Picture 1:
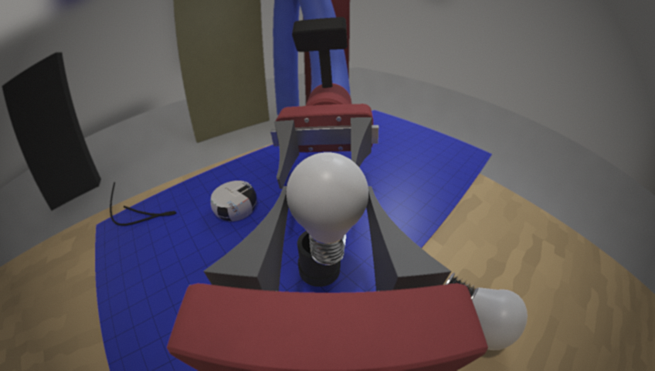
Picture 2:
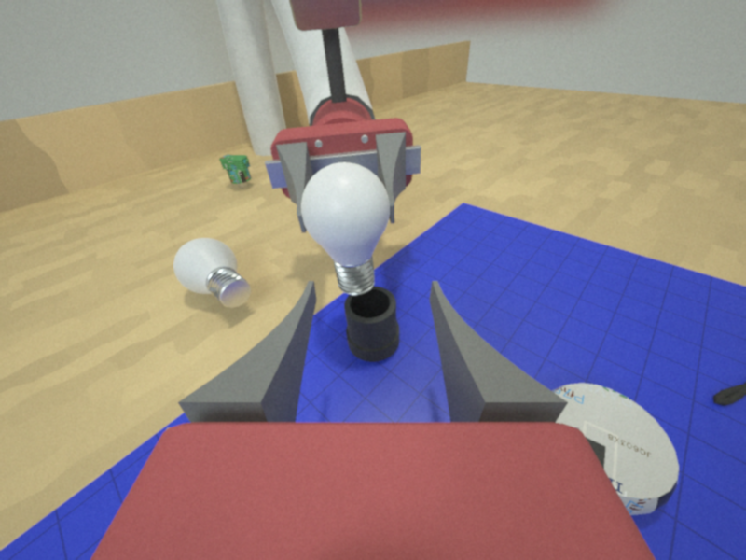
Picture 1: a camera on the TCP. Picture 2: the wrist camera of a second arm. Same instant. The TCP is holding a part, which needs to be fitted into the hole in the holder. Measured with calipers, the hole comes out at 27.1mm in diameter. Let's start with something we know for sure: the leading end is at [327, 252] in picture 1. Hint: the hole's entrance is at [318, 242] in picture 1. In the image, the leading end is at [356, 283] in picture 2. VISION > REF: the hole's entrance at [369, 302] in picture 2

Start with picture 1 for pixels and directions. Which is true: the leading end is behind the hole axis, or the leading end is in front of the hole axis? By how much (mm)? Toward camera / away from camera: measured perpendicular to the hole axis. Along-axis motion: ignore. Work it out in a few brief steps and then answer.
Picture 1: leading end at [327, 252], hole at [318, 242]
Picture 2: leading end at [356, 283], hole at [369, 302]
Let g be the gap along the axis, d the offset away from picture 1's camera, and s the offset to the right in picture 1
s ≈ 7.2 mm
In picture 1 it looks -8.3 mm out along the axis: 0.66 g + 0.75 d - 0.02 s = -8.3
In picture 2 it looks 14.4 mm out along the axis: 0.7 g - 0.71 d - 0.03 s = 14.4
Solving: g = 5.2 mm, d = -15.5 mm
Answer: 15.5 mm in front
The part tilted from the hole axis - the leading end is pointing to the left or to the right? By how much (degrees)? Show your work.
Leading end at [327, 252]
50 mm back along its center line: [327, 202]
If it were straight, that would be at [327, 201]
The difference has a component of 0.4 px to the right
At about 1.6 px/mm, that's 0.4 / 1.6 = 0.2 mm
Its upper end leans asin(0.2 / 50) = 0° that way
Answer: 0°
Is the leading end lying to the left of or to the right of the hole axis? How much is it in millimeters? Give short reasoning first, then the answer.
Leading end at [327, 252], hole at [318, 242]
Gap along the axis ≈ 5.1 mm
Pushed straight in, it lands at [327, 256]
Its miss has a component of 8.9 px to the right
Scale that way ≈ 1.25 px/mm
Offset = 8.9 / 1.25 = 7.1 mm
Answer: 7.1 mm right
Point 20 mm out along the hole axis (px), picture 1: [317, 224]
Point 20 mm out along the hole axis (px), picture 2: [367, 280]
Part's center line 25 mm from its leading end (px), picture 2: [352, 254]
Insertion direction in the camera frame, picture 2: [0.07, 0.75, 0.66]
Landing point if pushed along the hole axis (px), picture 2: [357, 288]
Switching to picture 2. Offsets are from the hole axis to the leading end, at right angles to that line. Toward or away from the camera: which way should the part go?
Toward the camera
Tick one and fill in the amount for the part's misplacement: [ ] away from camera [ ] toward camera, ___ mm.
Away from camera, 15.4 mm
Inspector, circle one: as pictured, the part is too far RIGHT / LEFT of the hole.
Left
